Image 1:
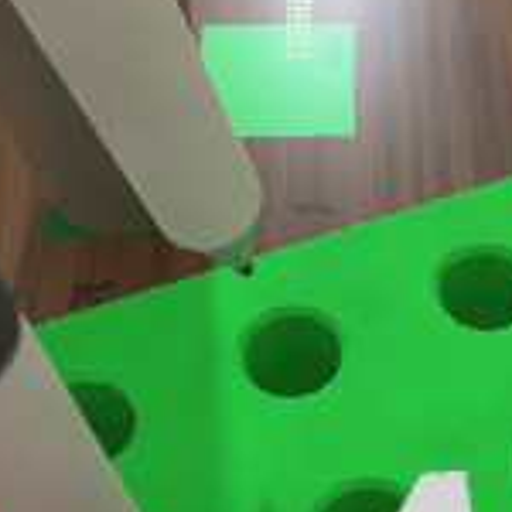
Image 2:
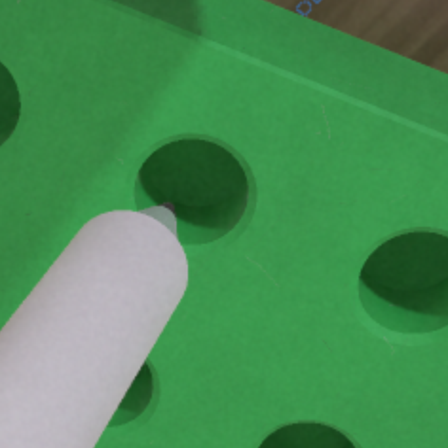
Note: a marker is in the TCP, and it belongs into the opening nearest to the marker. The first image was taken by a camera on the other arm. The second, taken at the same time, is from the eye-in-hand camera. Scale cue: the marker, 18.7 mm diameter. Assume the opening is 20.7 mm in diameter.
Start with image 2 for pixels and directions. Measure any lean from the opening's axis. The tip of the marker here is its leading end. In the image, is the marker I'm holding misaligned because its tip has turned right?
Yes
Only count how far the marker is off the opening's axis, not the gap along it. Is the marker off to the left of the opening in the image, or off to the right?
It's off to the left.
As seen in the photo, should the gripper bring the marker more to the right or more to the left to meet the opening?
It should bring it more to the right.
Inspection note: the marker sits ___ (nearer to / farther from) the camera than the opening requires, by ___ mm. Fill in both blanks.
Nearer to, 6.5 mm
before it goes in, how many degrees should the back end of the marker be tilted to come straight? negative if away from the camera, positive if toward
+2°
